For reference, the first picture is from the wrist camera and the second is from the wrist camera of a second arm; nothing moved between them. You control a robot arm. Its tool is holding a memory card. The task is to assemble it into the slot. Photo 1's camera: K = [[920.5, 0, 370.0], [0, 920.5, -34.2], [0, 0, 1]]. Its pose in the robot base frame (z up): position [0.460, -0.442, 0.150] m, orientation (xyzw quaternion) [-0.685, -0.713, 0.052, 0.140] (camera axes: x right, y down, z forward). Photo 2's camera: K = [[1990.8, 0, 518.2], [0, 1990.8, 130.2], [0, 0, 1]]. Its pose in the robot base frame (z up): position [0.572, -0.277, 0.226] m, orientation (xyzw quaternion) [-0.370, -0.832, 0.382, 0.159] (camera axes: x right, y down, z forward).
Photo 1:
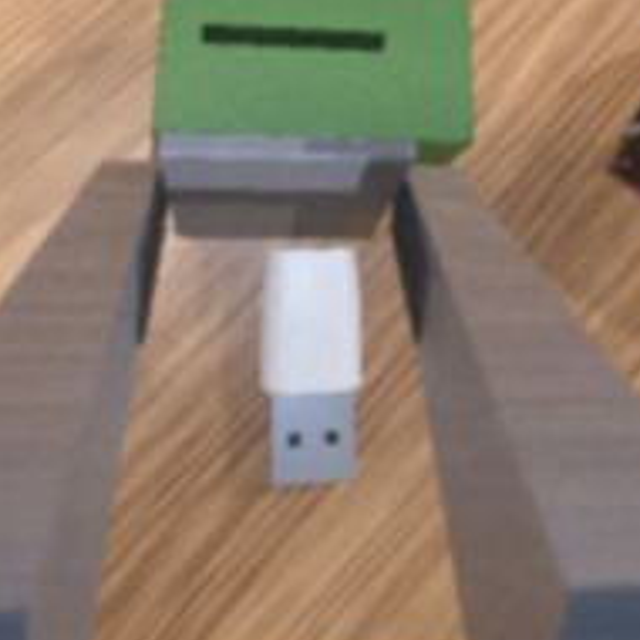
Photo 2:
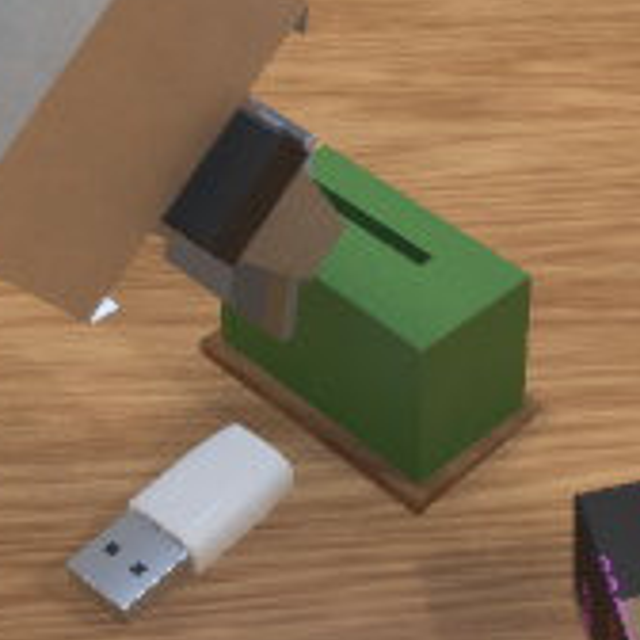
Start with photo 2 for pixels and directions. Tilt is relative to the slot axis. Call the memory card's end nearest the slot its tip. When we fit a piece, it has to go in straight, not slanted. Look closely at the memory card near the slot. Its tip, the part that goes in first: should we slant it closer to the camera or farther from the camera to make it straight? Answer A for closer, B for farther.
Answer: B
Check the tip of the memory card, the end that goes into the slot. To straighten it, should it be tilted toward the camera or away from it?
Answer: Away from it
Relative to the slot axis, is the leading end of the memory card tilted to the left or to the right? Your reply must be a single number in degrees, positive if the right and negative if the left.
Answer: -7
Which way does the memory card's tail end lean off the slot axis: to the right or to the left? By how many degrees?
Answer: 7° right
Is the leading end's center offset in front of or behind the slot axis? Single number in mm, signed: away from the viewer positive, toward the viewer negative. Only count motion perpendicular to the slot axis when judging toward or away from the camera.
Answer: -16
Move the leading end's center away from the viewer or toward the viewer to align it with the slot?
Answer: away
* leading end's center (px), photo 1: (275, 231)
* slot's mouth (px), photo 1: (293, 37)
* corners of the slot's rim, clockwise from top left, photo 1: (201, 23), (384, 32), (384, 52), (199, 43)
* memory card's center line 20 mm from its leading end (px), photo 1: (282, 183)
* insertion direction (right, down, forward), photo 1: [-0.13, 0.36, 0.93]
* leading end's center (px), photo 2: (227, 298)
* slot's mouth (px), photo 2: (365, 221)
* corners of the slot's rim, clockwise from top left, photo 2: (300, 187), (314, 179), (434, 257), (419, 266)
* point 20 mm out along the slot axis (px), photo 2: (365, 110)
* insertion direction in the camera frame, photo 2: [-0.05, 0.80, 0.60]
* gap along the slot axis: 0 mm
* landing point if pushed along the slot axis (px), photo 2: (227, 299)
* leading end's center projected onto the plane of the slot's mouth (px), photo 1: (275, 231)
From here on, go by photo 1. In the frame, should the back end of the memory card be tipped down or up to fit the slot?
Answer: down
